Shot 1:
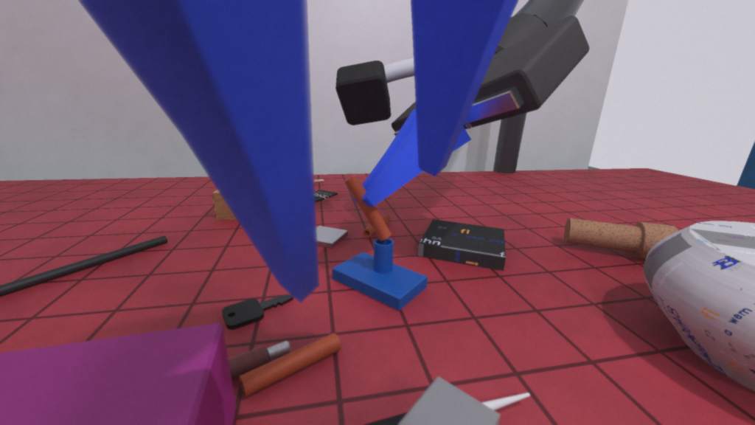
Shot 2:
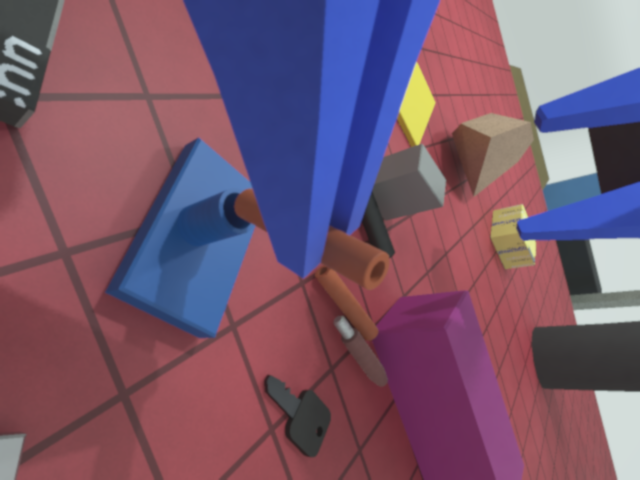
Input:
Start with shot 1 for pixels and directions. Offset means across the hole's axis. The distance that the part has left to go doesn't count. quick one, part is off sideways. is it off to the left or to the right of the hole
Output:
to the right
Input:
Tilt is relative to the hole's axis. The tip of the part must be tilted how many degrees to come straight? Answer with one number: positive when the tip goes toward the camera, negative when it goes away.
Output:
-5°
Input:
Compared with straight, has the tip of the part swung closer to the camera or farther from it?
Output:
closer
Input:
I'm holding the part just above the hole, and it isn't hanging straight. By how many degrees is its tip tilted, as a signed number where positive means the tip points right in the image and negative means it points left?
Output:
32°
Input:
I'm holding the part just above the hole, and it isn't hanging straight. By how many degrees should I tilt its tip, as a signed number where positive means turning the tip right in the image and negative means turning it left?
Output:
-32°
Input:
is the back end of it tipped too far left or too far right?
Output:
left
